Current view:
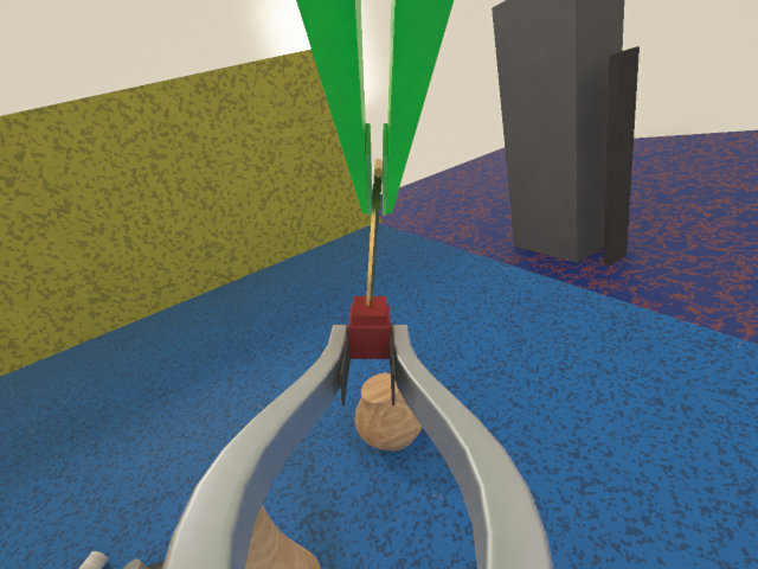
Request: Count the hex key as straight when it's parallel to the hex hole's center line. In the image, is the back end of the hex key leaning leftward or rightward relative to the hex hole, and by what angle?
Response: Rightward, 4°
